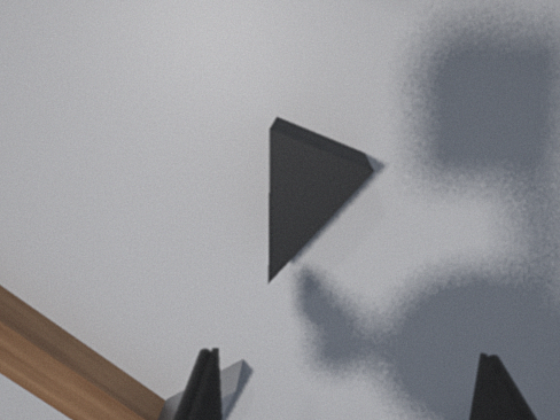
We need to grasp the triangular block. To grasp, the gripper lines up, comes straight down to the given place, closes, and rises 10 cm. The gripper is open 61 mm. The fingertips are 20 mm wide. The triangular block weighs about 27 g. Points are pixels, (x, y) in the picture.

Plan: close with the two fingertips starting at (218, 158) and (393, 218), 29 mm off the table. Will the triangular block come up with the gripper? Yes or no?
Yes
